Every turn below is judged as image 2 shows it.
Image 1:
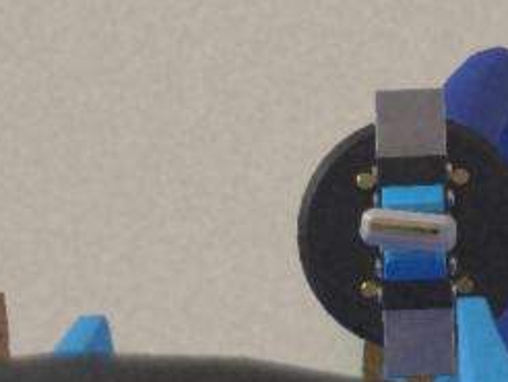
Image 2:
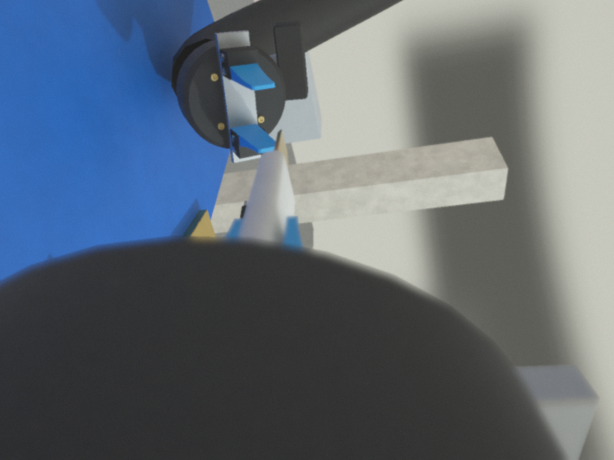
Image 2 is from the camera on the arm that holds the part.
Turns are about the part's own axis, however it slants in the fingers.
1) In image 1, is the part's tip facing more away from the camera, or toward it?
toward
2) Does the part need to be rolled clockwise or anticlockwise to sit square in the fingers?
clockwise
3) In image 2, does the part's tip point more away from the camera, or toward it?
away
